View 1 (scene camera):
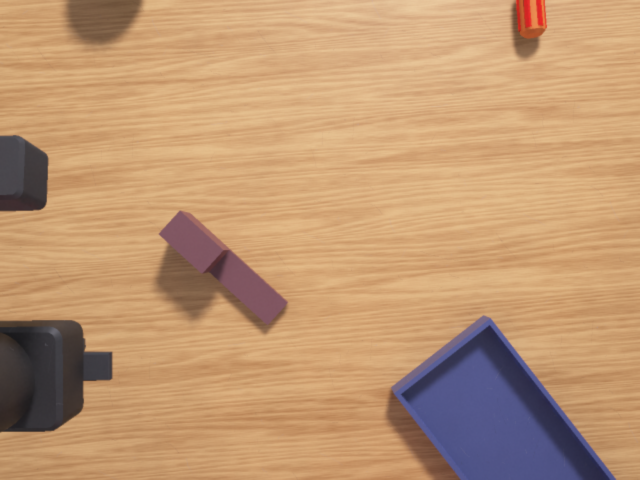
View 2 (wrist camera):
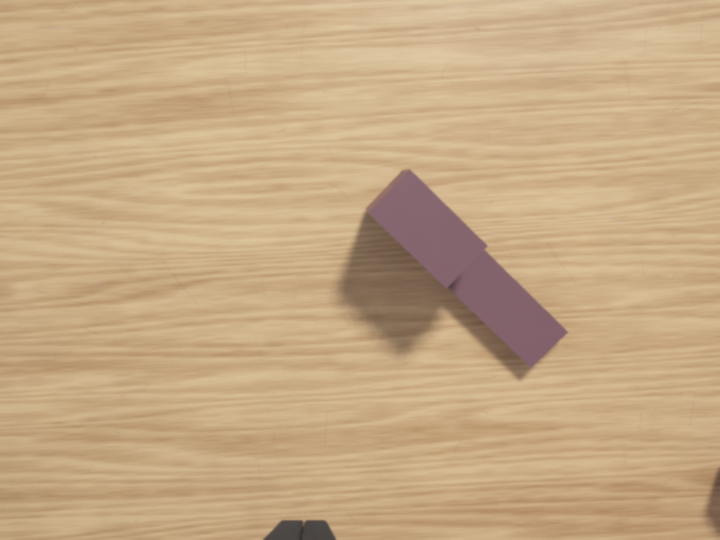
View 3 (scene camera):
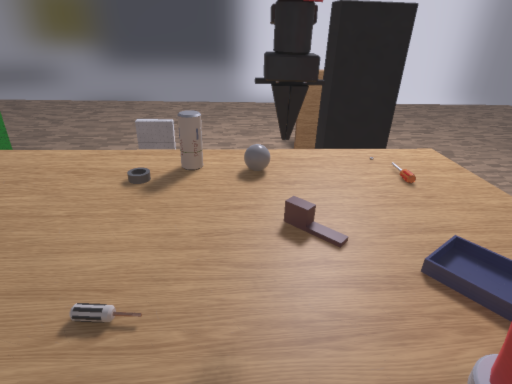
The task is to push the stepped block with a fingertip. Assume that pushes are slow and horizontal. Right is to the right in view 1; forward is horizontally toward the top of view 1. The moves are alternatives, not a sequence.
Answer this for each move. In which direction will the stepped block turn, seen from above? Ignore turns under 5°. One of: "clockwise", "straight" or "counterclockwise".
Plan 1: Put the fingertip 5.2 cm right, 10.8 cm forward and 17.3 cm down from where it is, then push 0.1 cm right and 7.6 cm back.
counterclockwise
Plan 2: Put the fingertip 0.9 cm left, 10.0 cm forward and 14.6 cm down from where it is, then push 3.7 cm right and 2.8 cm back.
straight
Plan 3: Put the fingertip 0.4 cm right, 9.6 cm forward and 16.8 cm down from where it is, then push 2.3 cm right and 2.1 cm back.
straight
